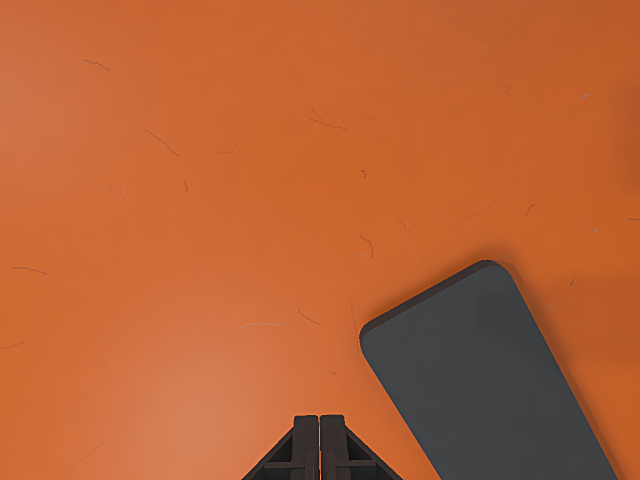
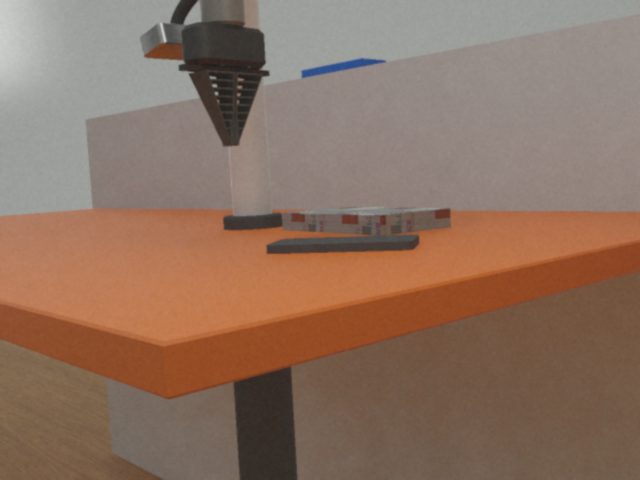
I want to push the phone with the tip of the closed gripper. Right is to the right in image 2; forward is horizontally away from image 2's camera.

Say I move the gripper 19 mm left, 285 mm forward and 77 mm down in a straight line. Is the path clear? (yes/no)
yes
